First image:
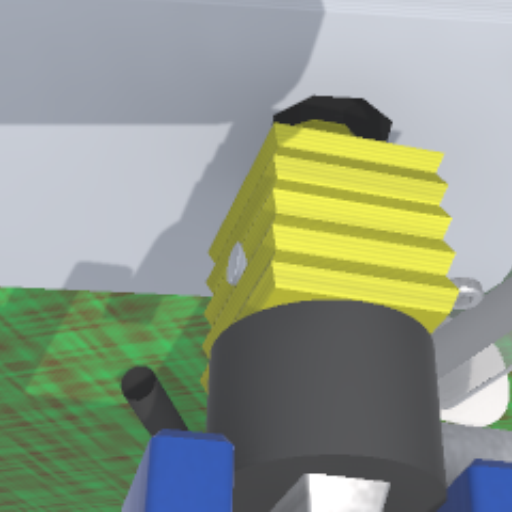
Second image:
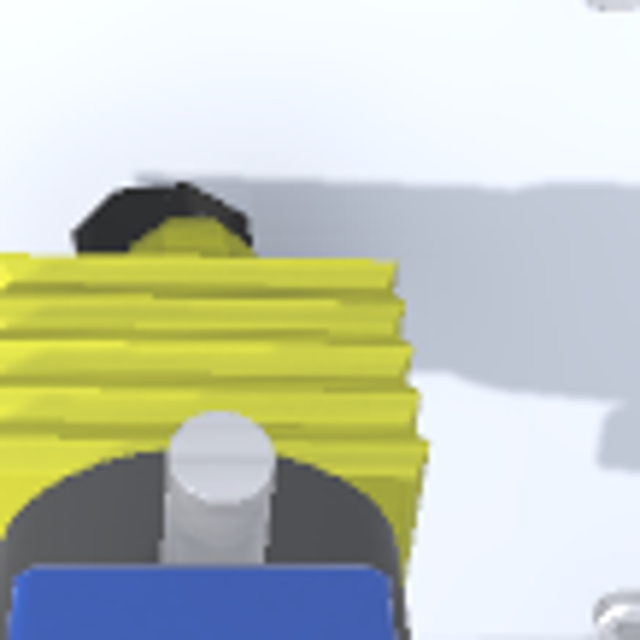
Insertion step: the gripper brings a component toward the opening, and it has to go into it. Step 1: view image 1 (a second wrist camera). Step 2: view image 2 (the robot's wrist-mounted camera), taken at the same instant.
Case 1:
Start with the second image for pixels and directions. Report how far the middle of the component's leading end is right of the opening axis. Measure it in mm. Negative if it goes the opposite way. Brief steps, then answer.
Leading end at (190, 263), opening at (164, 251)
Gap along the axis ≈ 0.3 mm
Pushed straight in, it lands at (190, 260)
Its miss has a component of 26.2 px right
Scale that way ≈ 13.78 px/mm
Offset = 26.2 / 13.78 = 1.9 mm
So: 1.9
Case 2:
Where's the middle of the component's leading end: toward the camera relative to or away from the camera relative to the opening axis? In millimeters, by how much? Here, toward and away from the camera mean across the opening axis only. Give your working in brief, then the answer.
The second image: leading end at (190, 263), opening at (164, 251)
The first image: leading end at (317, 143), opening at (330, 132)
Let g be the gap along the axis, d the offset away from the second image's camera, and s the offset to the right in the second image
s ≈ 1.9 mm
In the second image it looks 0.8 mm out along the axis: 0.72 g + 0.7 d - 0.01 s = 0.8
In the first image it looks 1.1 mm out along the axis: 0.82 g - 0.18 d + 0.55 s = 1.1
Solving: g = 0.3 mm, d = 0.9 mm
So: away, 0.9 mm
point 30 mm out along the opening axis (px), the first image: (341, 412)
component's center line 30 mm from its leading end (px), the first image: (321, 425)
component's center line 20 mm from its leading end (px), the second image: (197, 508)
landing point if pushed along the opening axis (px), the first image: (317, 141)
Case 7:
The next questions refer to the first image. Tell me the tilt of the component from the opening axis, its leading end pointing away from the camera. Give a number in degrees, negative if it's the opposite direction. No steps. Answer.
-1
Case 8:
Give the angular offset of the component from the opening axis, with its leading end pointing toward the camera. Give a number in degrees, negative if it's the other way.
1
